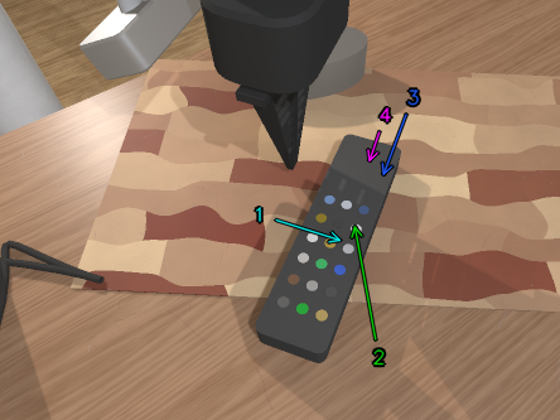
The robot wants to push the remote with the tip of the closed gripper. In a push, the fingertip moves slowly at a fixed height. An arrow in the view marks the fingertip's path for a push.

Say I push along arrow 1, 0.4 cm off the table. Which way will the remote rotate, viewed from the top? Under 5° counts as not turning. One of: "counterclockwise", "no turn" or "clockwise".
no turn
